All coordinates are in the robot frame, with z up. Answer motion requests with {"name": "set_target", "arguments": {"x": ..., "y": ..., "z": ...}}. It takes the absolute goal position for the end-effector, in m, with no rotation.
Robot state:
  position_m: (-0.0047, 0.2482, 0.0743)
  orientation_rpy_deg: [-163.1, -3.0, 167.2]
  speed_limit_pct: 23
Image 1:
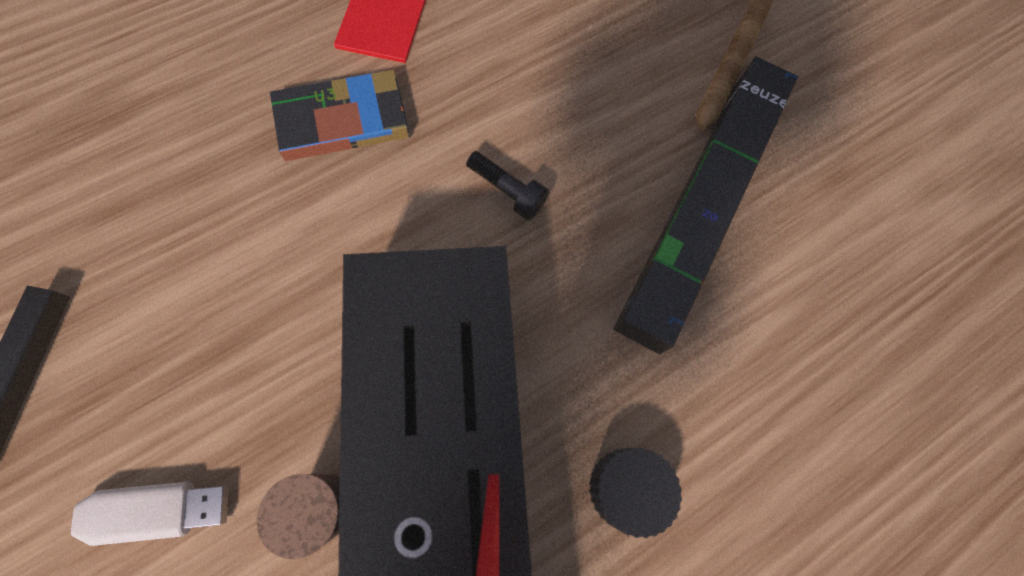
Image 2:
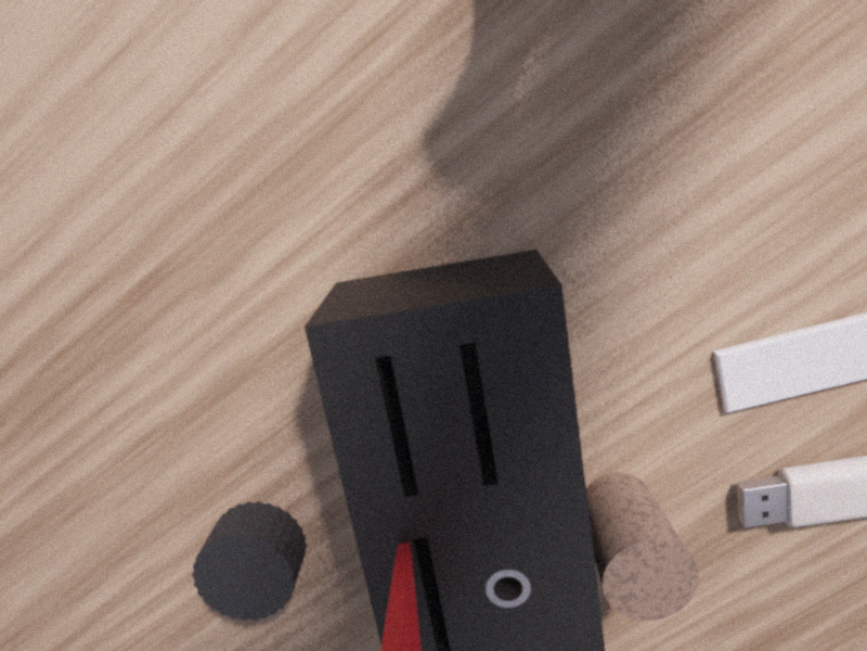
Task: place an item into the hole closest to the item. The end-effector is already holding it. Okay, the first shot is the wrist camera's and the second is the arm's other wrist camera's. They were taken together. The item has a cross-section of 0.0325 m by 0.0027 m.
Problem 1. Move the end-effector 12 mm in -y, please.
{"name": "set_target", "arguments": {"x": -0.0047, "y": 0.2362, "z": 0.0743}}
